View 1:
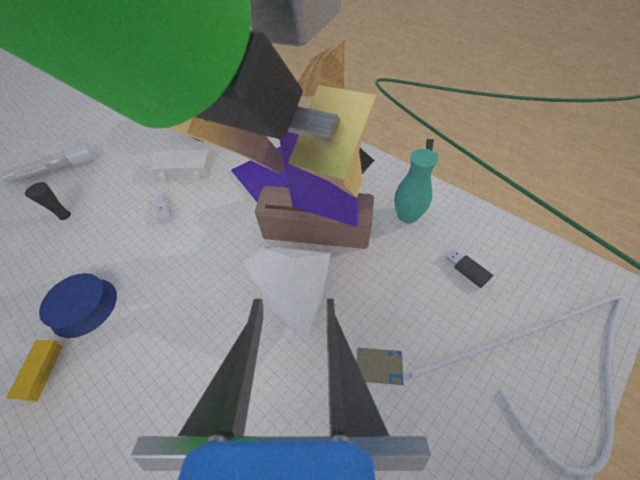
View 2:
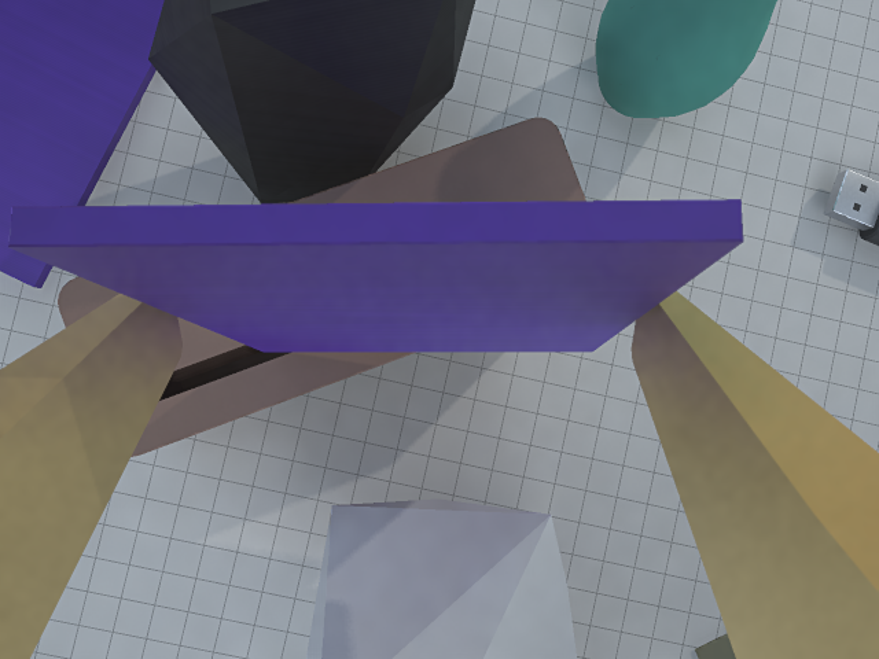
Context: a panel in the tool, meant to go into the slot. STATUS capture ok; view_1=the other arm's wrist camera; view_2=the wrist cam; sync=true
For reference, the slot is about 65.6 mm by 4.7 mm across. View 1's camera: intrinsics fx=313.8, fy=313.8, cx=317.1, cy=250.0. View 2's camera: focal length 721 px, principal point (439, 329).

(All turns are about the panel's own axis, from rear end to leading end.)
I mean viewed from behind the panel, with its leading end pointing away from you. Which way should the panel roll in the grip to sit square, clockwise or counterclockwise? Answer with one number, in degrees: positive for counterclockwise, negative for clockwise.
0
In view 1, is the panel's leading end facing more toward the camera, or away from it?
away
